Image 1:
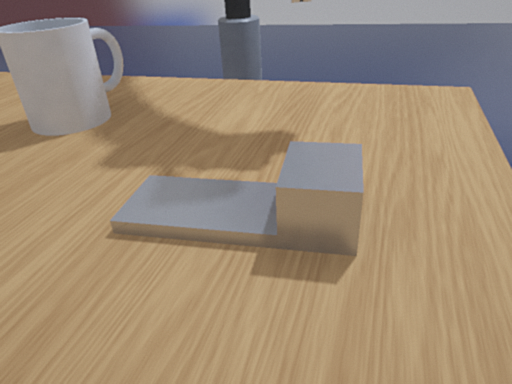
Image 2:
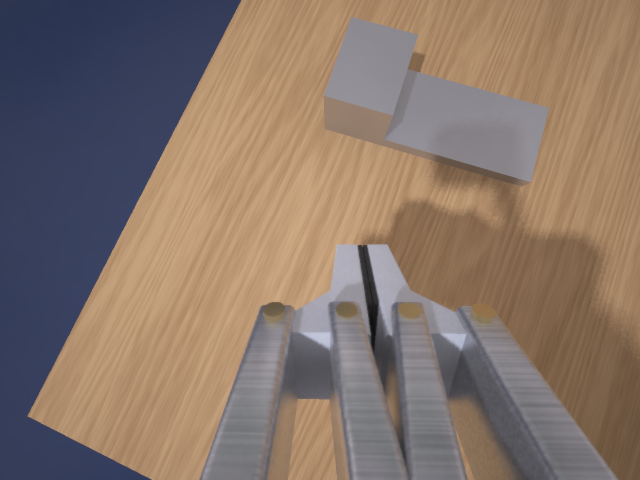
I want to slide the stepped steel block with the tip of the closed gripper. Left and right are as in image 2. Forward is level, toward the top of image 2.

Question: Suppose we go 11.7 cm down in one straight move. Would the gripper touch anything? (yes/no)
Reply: yes
